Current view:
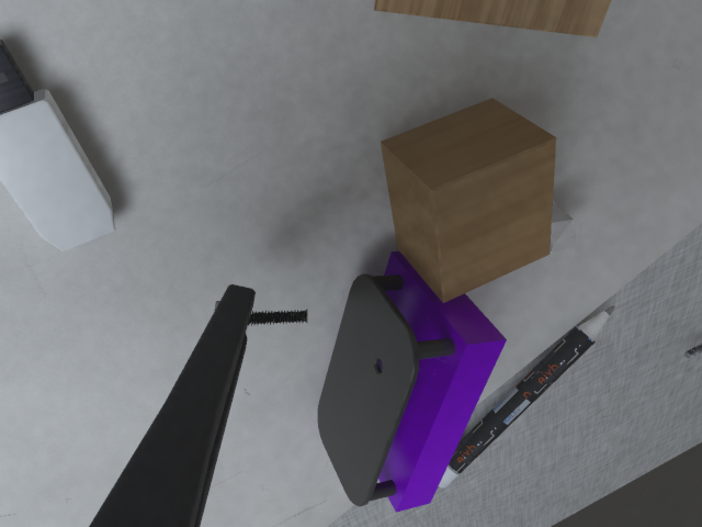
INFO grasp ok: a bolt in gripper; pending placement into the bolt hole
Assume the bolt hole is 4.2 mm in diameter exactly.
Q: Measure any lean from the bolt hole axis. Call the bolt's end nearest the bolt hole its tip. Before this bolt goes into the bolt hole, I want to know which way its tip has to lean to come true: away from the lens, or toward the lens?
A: Away from the lens

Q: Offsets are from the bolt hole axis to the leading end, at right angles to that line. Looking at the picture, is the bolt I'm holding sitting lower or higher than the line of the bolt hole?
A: higher

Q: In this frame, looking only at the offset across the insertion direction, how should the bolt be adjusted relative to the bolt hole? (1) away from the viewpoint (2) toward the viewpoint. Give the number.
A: 1

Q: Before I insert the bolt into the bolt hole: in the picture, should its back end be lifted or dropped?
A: Dropped
